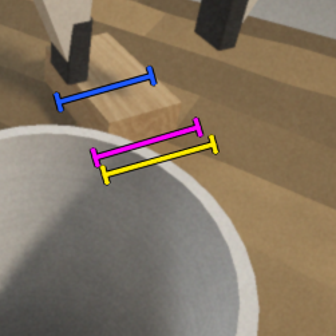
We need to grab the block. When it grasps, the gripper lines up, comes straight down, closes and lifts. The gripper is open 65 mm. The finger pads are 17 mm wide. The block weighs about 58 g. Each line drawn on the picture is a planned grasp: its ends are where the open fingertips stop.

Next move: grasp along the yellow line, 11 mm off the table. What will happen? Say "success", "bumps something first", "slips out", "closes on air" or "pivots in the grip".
closes on air
